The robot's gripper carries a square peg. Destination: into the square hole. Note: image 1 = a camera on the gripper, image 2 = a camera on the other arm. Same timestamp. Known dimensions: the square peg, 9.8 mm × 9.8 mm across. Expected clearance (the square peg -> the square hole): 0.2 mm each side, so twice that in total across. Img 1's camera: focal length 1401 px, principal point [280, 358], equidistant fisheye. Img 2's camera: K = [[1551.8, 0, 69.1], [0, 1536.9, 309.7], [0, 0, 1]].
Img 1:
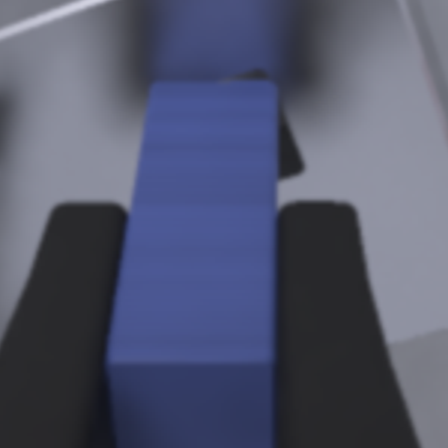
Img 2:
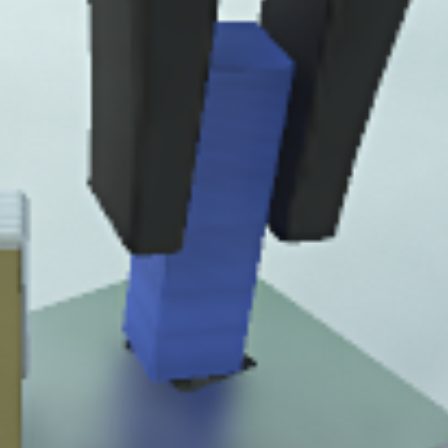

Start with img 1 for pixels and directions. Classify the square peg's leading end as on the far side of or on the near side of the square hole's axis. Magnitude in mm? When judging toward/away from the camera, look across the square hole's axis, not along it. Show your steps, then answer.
Img 1: leading end at [215, 135], square hole at [226, 139]
Img 2: leading end at [180, 351], square hole at [190, 354]
Let g be the gap along the axis, d the offset away from img 1's camera, and s the offset to the right in img 1
s ≈ -0.9 mm
In img 1 it looks -0.3 mm out along the axis: 0.49 g + 0.87 d + 0.01 s = -0.3
In img 2 it looks 0.2 mm out along the axis: 0.82 g - 0.54 d + 0.2 s = 0.2
Solving: g = 0.2 mm, d = -0.4 mm
Answer: near side, 0.4 mm
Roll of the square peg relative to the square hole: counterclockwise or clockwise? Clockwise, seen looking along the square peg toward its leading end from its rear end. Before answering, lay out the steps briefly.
Across its leading end, its midline runs from [152, 135] to [277, 135]
Matched to the square hole, that would run from [157, 153] to [273, 116]
So it's rolled about 20° clockwise
Answer: clockwise
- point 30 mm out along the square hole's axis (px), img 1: [211, 382]
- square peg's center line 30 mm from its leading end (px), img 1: [196, 377]
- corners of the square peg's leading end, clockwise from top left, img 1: [149, 80], [277, 79], [277, 188], [155, 188]
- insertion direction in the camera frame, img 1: [0.00, -0.62, 0.78]
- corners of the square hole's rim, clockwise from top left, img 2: [120, 343], [196, 316], [259, 364], [183, 394]
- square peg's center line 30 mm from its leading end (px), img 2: [219, 87]
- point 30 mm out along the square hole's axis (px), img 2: [230, 90]
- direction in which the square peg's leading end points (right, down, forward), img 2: [-0.08, 0.83, 0.56]
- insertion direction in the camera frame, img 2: [-0.08, 0.83, 0.56]
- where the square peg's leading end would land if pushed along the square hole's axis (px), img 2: [180, 352]
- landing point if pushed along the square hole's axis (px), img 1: [215, 134]
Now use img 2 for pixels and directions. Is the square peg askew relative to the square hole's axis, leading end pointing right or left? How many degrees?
0°
